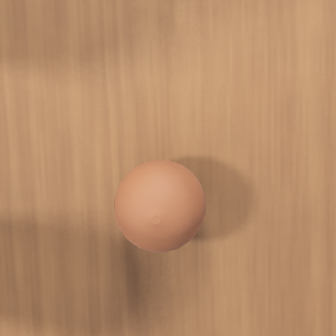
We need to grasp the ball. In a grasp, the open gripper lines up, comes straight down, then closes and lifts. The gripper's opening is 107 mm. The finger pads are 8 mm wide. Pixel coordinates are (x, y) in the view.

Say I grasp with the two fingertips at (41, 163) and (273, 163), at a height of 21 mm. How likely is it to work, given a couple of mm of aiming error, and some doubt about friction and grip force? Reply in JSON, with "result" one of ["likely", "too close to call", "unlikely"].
{"result": "unlikely"}
